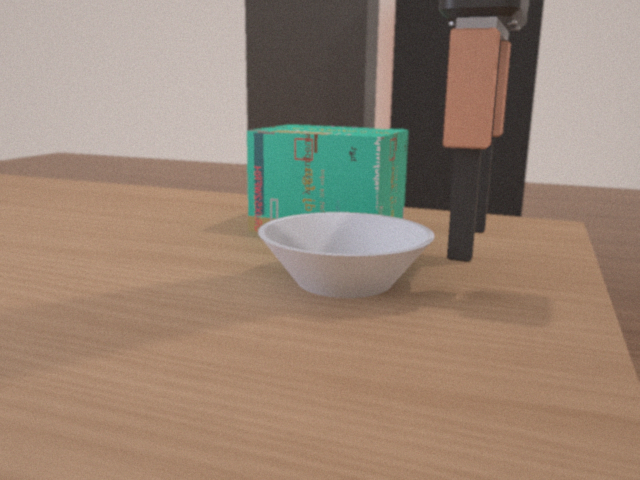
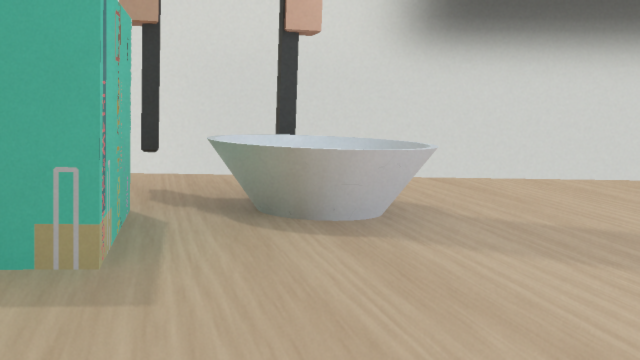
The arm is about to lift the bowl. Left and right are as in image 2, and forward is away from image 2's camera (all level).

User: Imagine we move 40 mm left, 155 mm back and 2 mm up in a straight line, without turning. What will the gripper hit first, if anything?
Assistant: The bowl
